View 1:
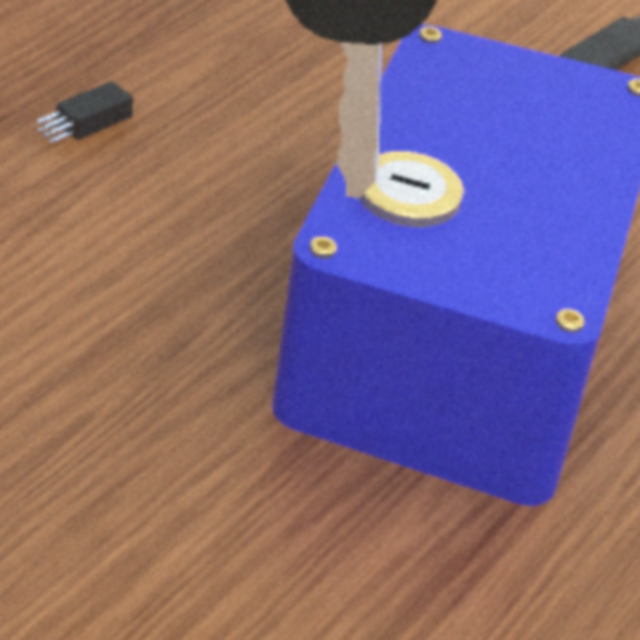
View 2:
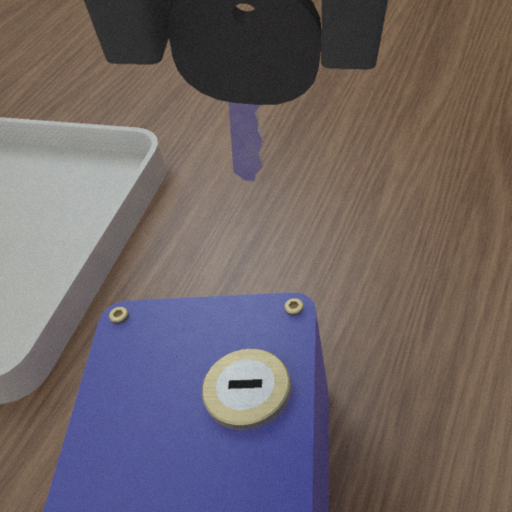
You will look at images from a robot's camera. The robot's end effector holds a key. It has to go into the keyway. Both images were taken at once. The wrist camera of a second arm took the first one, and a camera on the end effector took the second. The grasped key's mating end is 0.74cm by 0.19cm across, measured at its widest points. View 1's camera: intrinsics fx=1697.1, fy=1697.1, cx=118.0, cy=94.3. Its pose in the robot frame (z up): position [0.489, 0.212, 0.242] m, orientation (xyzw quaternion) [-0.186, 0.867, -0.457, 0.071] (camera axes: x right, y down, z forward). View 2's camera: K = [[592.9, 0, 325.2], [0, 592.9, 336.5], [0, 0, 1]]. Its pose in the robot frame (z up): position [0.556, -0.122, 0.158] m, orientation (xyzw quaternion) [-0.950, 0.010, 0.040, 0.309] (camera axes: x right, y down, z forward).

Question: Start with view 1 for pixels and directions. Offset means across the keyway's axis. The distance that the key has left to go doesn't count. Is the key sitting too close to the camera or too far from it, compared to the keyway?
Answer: Too close
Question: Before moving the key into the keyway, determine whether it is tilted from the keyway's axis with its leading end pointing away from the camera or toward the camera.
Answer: Toward
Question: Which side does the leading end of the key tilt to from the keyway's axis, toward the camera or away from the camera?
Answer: Toward
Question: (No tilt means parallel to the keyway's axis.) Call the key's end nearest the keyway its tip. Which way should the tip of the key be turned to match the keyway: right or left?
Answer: Left
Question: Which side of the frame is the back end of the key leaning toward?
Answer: Left
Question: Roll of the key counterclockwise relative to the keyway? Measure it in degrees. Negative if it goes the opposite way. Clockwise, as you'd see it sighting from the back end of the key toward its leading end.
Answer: 0
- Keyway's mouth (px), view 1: [410, 182]
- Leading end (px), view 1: [354, 195]
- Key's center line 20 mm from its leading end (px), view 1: [357, 79]
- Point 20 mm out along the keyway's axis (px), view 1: [426, 97]
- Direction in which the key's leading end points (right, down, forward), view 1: [0.01, 0.96, 0.27]
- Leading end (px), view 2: [250, 177]
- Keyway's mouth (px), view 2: [245, 384]
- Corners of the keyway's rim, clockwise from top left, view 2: [228, 380], [262, 379], [262, 388], [227, 389]
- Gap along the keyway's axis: 25.1 mm
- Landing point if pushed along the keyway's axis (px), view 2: [267, 252]
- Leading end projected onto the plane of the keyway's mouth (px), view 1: [336, 308]
